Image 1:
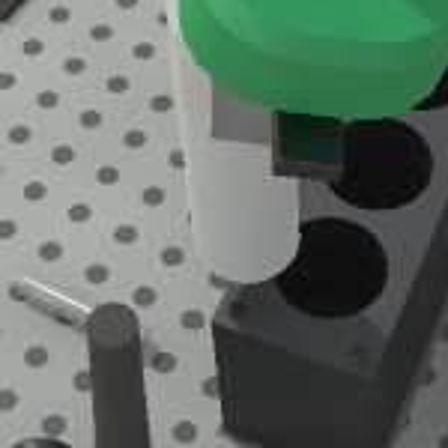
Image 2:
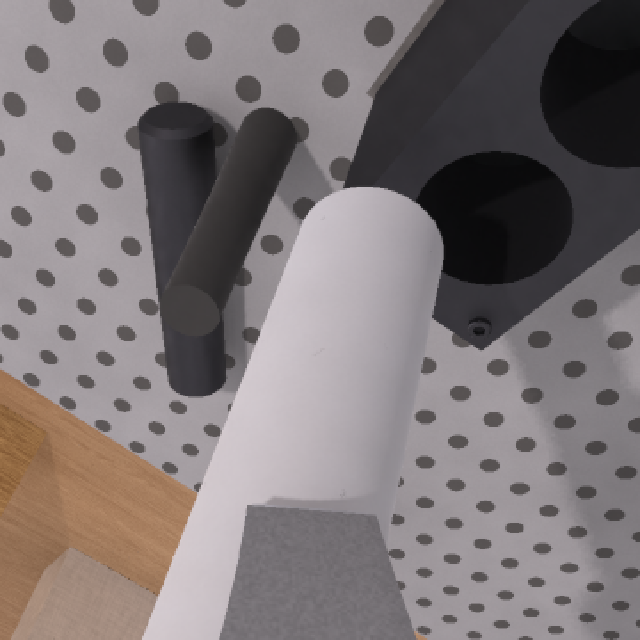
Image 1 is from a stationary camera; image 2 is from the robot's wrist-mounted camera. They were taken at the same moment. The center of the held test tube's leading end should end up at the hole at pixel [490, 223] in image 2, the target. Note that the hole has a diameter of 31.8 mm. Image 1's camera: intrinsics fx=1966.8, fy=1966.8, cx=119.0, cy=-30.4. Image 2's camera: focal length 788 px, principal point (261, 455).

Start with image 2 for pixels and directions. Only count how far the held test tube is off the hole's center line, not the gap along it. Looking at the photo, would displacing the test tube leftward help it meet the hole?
No
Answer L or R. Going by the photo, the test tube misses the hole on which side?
L
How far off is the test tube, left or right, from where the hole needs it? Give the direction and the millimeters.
22 mm left
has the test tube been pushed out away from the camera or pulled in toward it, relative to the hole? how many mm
pulled in toward the camera, 2 mm
